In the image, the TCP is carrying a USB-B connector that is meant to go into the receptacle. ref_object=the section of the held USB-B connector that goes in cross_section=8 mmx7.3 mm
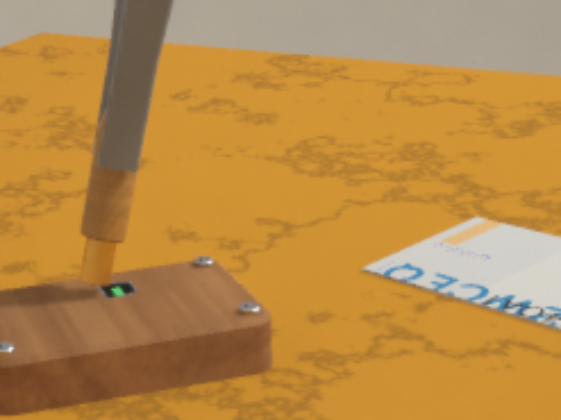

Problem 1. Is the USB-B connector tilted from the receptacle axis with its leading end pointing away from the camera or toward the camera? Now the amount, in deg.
Toward, 9°
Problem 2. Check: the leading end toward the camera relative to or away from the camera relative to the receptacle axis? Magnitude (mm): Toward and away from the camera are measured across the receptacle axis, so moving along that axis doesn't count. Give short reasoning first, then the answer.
Leading end at (94, 281), receptacle at (118, 289)
Gap along the axis ≈ 3.4 mm
Pushed straight in, it lands at (95, 293)
Its miss has a component of 2.9 px toward the camera
Scale that way ≈ 1.51 px/mm
Offset = 2.9 / 1.51 = 1.9 mm
=> Toward, 1.9 mm
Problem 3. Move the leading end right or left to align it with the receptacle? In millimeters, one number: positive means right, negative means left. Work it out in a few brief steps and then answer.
Leading end at (94, 281), receptacle at (118, 289)
Gap along the axis ≈ 3.4 mm
Pushed straight in, it lands at (95, 293)
Its miss has a component of 23.3 px left
Scale that way ≈ 3.86 px/mm
Offset = 23.3 / 3.86 = 6.0 mm
=> +6.0
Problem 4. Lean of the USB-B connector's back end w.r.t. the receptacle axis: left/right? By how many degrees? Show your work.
Leading end at (94, 281)
20 mm back along its center line: (107, 206)
If it were straight, that would be at (89, 208)
The difference has a component of 18.2 px right
At about 3.95 px/mm, that's 18.2 / 3.95 = 4.6 mm
Its back end leans asin(4.6 / 20) = 13° that way, so its leading end points left
=> Right, 13°
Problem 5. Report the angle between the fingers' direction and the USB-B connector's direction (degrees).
0°
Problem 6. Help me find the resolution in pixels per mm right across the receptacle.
3.9
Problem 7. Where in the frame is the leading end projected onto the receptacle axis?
(117, 277)
